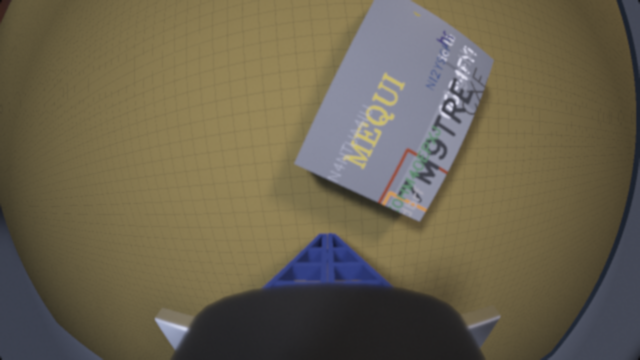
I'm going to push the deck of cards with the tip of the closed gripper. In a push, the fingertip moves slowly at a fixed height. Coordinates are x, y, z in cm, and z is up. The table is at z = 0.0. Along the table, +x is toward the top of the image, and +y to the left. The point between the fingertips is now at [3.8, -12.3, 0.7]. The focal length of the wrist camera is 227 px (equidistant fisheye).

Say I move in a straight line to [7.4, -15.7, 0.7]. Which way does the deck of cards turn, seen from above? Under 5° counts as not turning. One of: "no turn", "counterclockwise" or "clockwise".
counterclockwise
